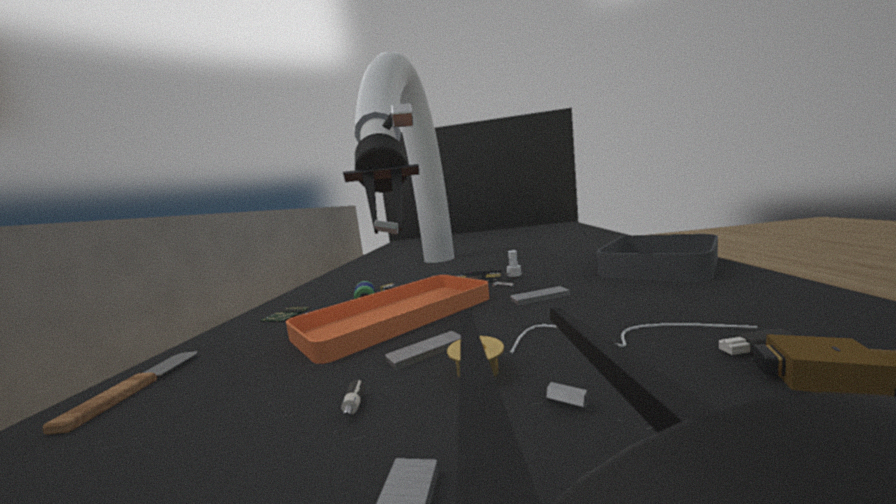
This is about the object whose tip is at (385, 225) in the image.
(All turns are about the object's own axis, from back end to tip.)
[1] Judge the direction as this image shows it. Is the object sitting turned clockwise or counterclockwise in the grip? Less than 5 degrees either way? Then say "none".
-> clockwise
